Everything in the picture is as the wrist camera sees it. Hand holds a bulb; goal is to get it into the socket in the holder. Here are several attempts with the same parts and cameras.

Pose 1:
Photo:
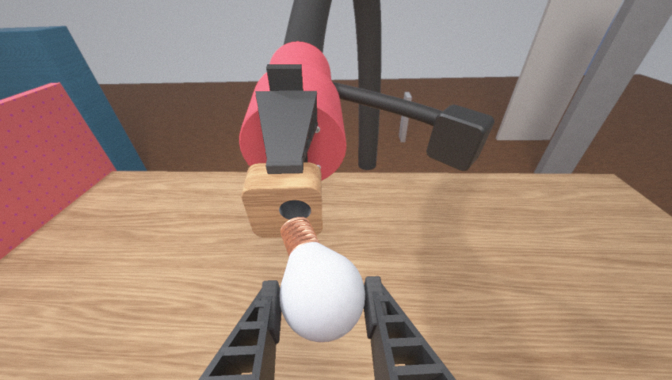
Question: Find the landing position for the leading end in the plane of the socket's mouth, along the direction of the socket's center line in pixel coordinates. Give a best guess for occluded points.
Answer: (295, 214)

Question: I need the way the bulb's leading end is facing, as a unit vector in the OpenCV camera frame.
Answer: [-0.40, -0.67, 0.62]

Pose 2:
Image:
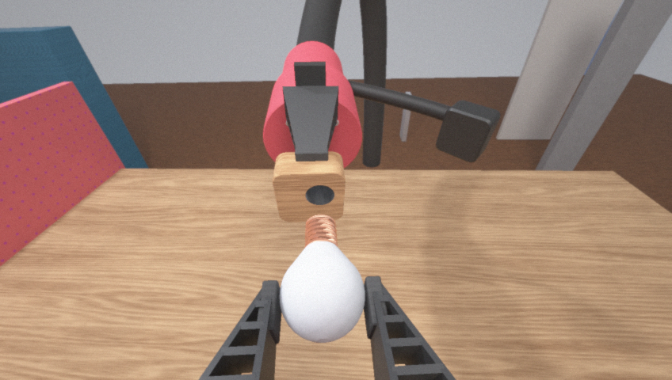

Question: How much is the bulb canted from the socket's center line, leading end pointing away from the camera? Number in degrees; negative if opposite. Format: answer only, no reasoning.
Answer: 0

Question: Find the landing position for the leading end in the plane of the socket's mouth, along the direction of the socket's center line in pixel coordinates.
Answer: (320, 195)

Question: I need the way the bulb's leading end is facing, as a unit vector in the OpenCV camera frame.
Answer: [-0.05, -0.71, 0.70]

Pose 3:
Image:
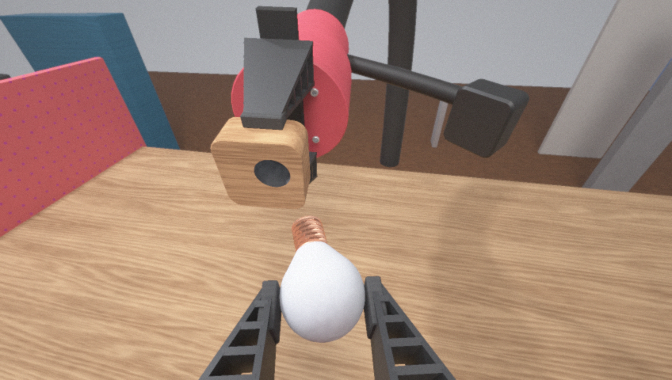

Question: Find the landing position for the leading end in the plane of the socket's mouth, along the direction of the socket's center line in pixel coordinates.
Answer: (308, 216)

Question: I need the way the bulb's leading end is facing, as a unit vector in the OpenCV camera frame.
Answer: [-0.25, -0.69, 0.68]

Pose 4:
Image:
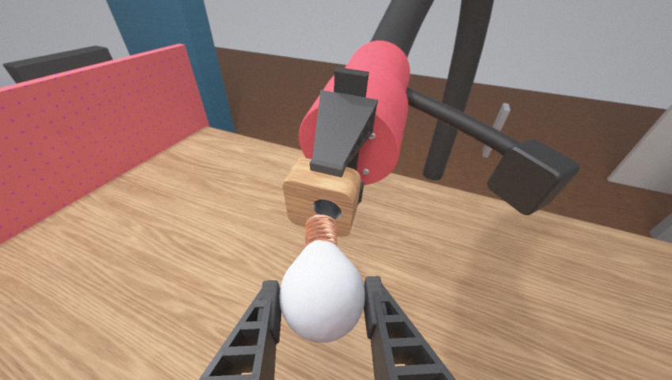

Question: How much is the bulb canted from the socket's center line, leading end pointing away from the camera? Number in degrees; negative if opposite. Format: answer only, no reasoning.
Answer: 7

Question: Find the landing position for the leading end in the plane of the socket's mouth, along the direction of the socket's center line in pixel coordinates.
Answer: (327, 207)

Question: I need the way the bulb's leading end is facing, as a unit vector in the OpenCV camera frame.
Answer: [-0.05, -0.71, 0.70]

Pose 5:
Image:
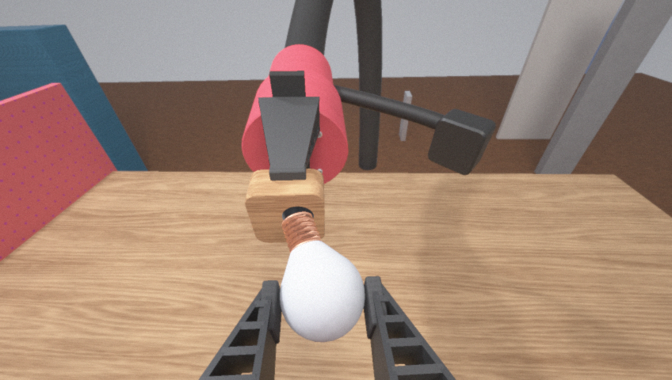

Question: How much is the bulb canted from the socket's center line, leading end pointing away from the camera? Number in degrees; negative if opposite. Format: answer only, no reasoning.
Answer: -9

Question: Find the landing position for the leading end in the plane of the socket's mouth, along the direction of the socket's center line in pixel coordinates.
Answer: (297, 209)

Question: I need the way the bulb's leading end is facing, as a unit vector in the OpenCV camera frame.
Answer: [-0.36, -0.78, 0.51]
